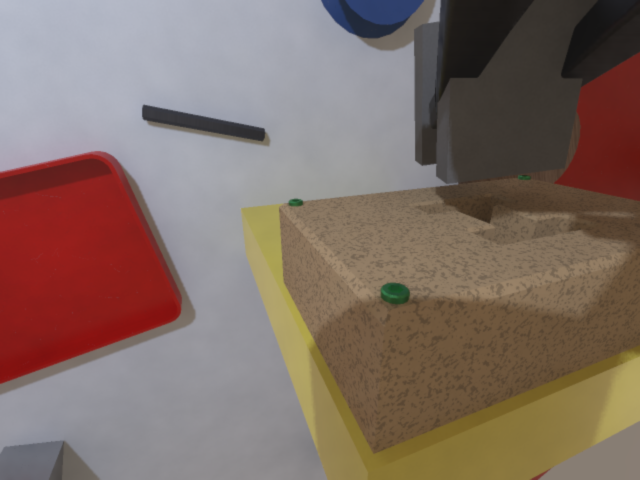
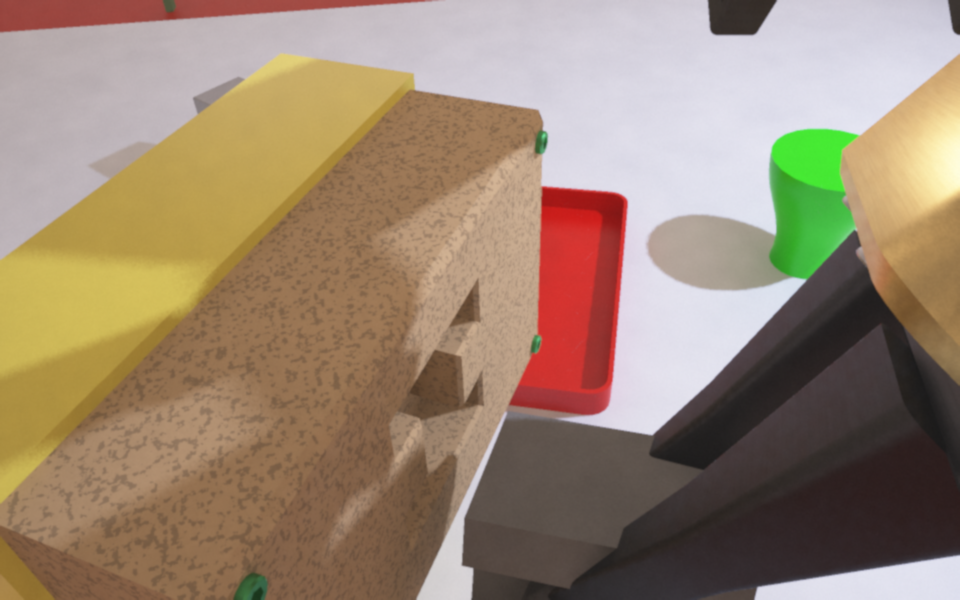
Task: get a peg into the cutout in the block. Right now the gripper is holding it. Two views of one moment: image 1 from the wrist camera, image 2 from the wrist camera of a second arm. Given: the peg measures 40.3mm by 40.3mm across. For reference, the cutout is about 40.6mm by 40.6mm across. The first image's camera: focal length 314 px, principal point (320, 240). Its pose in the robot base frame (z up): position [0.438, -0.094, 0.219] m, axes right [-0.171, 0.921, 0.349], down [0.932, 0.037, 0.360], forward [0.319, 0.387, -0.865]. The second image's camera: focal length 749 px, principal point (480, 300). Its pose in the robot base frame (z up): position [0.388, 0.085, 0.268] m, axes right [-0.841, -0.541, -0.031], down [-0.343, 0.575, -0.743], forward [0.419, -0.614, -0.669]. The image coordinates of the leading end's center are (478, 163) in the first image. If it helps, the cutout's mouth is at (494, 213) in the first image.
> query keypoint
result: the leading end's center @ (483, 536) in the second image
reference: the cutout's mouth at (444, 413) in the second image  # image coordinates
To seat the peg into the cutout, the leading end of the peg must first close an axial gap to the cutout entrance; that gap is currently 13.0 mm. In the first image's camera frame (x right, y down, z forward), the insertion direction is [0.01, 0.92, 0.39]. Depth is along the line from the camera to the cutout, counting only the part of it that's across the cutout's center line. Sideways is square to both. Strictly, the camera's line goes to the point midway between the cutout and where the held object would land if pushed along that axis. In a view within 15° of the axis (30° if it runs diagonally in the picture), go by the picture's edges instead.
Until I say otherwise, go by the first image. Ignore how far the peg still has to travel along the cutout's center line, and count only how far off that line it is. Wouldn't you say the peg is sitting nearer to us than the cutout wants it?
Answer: No

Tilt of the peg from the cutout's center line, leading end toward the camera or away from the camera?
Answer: away

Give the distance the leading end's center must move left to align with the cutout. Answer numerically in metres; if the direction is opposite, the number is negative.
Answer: -0.0087

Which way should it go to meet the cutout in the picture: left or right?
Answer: Right

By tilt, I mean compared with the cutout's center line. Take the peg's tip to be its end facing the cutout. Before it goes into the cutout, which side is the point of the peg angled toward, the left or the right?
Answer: It's angled toward the right.

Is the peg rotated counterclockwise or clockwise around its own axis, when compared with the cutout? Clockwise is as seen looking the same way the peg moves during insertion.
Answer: clockwise

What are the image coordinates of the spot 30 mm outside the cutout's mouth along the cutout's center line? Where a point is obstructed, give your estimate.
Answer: (514, 121)

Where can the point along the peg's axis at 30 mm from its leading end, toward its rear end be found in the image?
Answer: (485, 82)

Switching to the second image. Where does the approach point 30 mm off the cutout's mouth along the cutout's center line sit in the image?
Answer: (580, 453)

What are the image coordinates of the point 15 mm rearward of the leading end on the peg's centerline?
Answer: (551, 549)

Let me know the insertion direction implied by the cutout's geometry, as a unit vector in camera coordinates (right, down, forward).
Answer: [-0.93, -0.23, 0.29]

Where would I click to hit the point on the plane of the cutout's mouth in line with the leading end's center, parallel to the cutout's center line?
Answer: (429, 517)

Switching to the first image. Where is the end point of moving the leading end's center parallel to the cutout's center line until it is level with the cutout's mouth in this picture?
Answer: (472, 195)
